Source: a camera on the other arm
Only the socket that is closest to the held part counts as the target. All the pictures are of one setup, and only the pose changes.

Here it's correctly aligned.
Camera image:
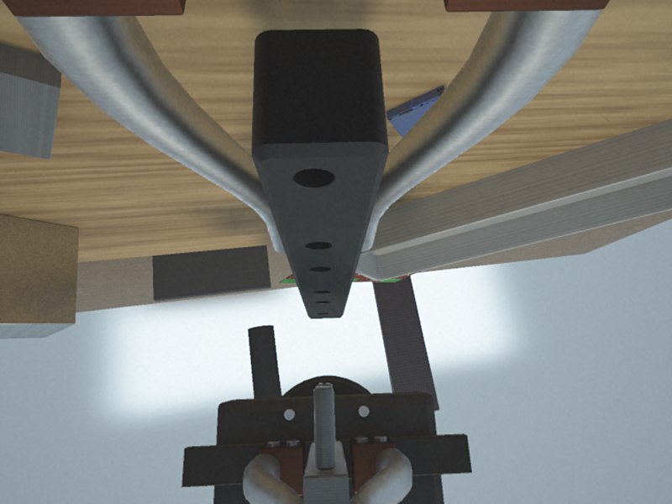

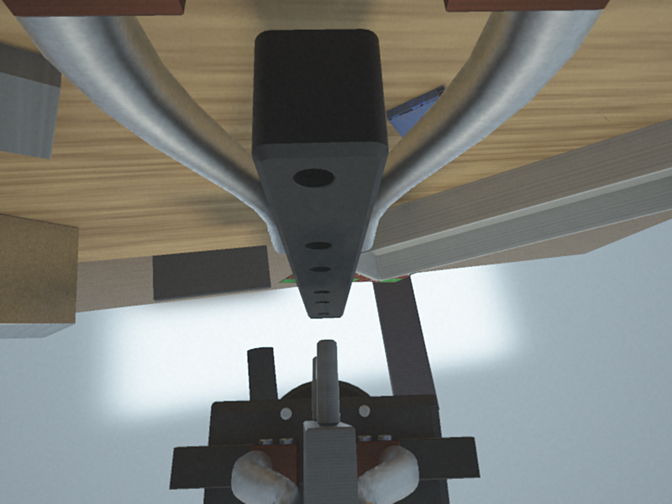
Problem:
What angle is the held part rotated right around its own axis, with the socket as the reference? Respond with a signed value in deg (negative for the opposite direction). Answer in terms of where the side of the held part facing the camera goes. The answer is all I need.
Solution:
4
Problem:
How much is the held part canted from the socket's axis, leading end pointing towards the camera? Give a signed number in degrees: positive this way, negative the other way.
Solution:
-4
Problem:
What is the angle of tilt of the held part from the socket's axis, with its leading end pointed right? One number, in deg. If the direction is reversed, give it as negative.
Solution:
1
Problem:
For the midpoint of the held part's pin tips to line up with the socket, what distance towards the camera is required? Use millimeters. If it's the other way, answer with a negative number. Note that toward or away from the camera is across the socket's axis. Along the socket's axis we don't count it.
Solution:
-8.7
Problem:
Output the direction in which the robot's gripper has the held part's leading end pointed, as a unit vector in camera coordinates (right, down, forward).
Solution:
[-0.03, -0.93, 0.37]
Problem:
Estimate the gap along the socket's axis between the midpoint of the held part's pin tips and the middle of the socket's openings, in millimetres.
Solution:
17.9 mm

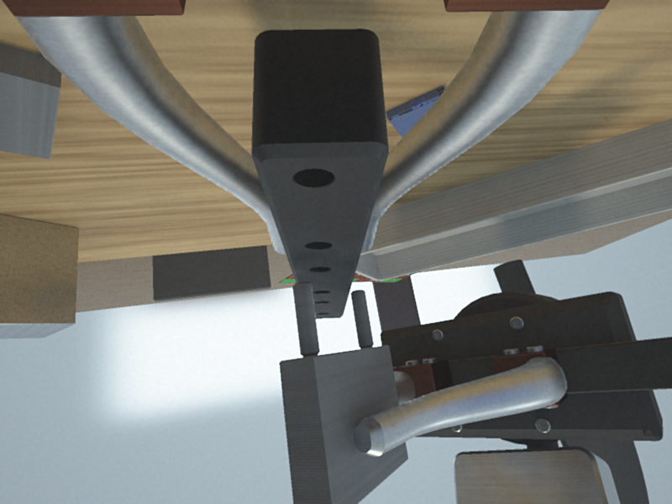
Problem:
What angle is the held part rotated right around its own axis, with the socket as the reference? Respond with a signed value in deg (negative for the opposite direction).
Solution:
-32
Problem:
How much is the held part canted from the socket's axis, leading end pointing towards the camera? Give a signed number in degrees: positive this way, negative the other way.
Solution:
3
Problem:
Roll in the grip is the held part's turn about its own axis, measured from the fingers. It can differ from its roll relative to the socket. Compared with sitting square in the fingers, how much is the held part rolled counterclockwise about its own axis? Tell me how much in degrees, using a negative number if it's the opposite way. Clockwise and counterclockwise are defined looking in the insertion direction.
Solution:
-10
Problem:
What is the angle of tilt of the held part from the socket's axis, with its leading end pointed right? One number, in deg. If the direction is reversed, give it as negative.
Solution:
-6
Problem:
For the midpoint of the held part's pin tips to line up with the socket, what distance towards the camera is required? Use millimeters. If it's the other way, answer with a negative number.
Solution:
-6.5
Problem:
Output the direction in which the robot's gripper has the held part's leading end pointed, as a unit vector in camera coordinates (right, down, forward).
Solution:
[-0.14, -0.96, 0.25]
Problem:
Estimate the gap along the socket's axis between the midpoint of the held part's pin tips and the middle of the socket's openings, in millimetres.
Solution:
2.7 mm

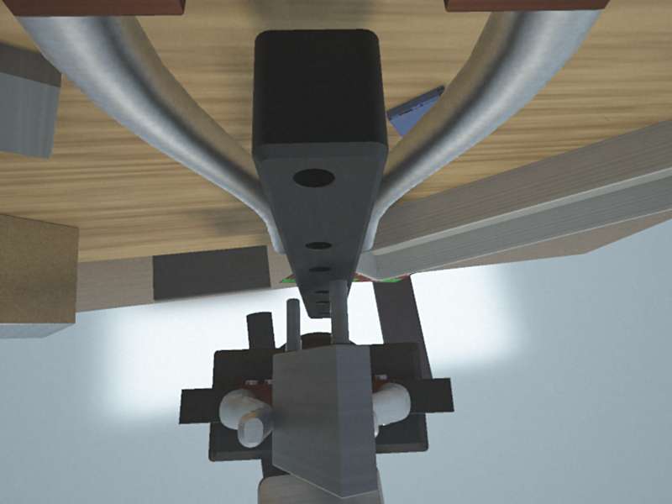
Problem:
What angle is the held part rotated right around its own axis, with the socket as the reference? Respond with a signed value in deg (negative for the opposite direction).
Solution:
28
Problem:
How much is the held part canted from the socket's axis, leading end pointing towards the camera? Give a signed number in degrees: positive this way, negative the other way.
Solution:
0
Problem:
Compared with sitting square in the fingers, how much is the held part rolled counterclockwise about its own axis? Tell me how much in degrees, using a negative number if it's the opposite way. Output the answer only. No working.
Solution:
-28
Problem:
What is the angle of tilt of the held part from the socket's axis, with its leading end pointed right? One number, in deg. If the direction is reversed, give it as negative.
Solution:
0
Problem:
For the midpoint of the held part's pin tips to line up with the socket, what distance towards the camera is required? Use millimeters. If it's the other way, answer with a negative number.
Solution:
2.1
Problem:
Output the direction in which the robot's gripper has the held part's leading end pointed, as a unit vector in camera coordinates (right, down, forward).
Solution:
[-0.04, -0.95, 0.29]
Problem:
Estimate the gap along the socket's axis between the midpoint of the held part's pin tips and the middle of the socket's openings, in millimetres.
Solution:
1.6 mm

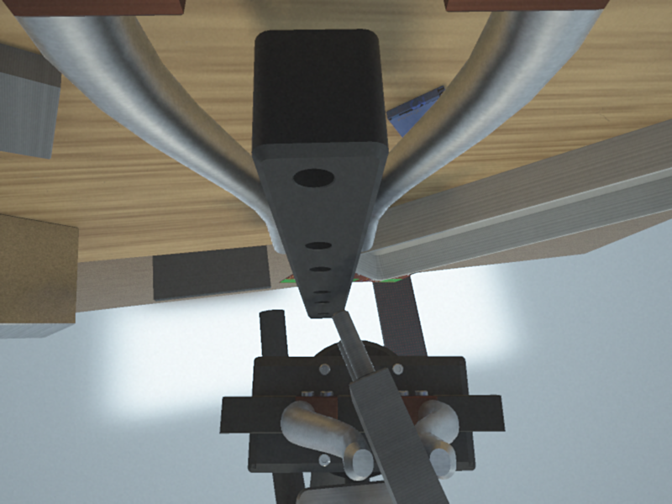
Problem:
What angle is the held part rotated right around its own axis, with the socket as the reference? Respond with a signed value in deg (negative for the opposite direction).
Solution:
-2
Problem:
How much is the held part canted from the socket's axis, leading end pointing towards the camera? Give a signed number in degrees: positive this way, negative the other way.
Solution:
-9
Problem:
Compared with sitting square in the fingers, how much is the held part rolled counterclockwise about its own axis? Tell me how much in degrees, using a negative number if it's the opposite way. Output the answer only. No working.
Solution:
5
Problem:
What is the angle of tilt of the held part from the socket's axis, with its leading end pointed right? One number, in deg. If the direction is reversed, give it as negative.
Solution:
-20
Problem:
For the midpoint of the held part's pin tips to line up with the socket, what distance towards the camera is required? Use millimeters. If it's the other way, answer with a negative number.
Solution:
1.6
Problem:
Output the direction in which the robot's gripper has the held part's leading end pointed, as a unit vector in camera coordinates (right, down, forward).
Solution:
[-0.38, -0.83, 0.42]
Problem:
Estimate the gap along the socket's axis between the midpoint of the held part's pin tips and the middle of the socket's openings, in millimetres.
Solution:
12.0 mm

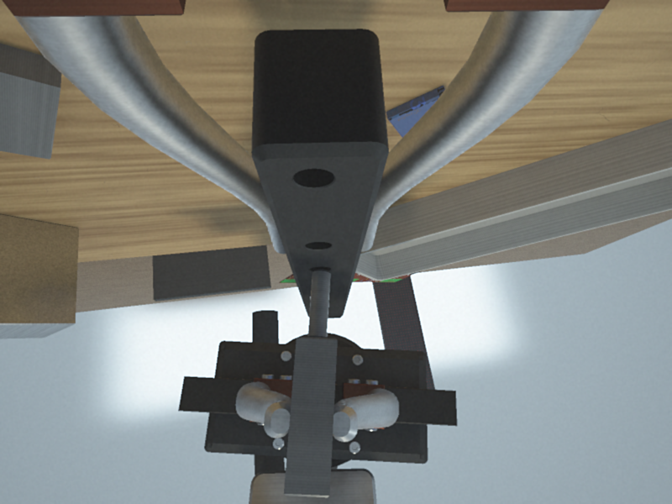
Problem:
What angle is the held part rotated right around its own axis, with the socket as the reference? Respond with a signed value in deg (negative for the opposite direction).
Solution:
1
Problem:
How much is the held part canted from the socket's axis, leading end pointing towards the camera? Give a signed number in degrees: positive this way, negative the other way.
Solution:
-1
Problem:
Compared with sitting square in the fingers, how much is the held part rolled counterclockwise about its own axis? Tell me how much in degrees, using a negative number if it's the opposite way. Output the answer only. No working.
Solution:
-1
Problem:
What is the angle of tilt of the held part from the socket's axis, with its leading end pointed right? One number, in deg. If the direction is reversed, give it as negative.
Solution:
5
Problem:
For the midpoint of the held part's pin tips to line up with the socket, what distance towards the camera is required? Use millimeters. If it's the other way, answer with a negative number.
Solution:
0.0
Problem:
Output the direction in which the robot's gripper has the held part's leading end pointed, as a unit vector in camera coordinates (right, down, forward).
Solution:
[0.05, -0.95, 0.31]
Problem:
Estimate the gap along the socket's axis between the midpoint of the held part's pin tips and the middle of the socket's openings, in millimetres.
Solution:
0.5 mm

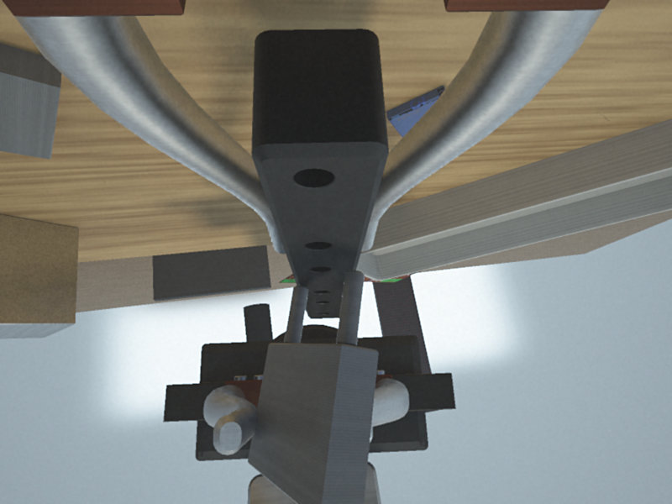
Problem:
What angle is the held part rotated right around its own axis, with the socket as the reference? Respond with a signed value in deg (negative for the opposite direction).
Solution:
29
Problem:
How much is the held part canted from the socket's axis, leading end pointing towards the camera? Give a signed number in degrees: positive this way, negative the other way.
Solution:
0
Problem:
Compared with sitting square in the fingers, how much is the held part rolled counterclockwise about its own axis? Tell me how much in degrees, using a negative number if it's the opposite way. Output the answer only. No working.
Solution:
-29
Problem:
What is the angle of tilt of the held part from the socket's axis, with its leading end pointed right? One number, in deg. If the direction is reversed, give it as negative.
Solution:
10
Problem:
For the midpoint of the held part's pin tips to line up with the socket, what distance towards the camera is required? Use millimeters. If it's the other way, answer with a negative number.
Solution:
-9.2
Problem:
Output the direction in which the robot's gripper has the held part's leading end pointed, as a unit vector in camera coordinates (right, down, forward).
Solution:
[0.13, -0.95, 0.30]
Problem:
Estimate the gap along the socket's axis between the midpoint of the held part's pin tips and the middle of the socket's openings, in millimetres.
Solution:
1.5 mm

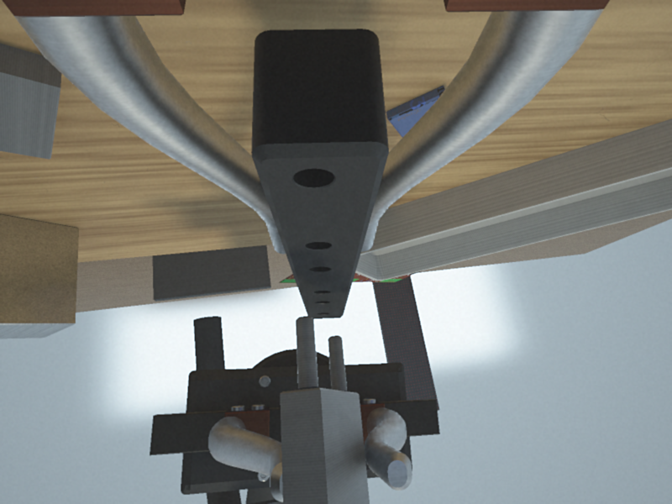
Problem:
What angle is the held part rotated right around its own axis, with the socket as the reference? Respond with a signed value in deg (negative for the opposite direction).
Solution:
-16
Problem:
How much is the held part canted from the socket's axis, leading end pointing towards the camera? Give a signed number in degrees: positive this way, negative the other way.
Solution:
-6
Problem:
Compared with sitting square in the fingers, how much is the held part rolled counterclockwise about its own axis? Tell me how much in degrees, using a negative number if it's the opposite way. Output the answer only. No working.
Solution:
24
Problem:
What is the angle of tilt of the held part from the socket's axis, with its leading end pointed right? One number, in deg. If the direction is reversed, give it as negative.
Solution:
-2
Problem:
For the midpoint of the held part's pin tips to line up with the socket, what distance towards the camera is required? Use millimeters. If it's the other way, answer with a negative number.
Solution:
0.2
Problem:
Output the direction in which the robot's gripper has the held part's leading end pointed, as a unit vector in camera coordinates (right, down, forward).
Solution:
[-0.08, -0.92, 0.38]
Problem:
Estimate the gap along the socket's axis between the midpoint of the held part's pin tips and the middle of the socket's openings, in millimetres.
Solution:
12.0 mm
